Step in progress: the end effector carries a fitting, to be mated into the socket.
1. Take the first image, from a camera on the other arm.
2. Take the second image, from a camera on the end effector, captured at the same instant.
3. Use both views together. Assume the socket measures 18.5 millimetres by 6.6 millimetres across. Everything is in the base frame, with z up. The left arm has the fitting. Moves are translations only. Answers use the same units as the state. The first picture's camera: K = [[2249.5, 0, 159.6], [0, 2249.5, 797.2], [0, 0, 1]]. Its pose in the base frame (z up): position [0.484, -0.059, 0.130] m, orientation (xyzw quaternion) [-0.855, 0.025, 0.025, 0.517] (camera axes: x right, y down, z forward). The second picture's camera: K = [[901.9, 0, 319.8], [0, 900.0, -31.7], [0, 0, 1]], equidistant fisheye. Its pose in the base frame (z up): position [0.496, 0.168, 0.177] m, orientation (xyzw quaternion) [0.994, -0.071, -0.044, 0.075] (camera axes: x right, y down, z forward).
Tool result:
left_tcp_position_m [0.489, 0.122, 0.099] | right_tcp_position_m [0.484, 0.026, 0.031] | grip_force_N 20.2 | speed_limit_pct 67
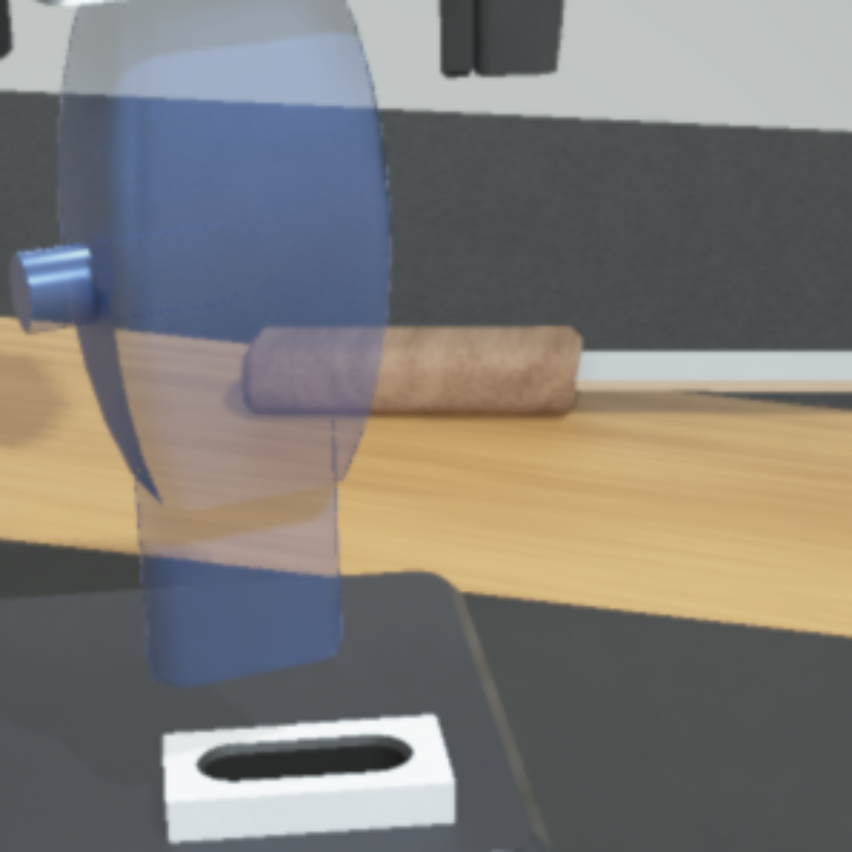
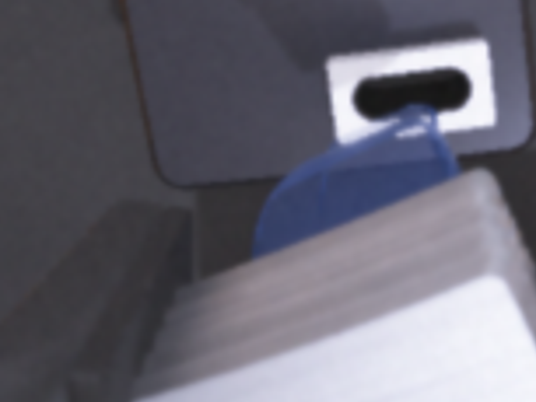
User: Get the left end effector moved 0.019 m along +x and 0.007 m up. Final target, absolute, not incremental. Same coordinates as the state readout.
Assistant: [0.508, 0.122, 0.106]
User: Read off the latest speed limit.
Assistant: 67%
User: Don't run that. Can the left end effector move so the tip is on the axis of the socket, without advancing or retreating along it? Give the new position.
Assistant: [0.494, 0.125, 0.099]
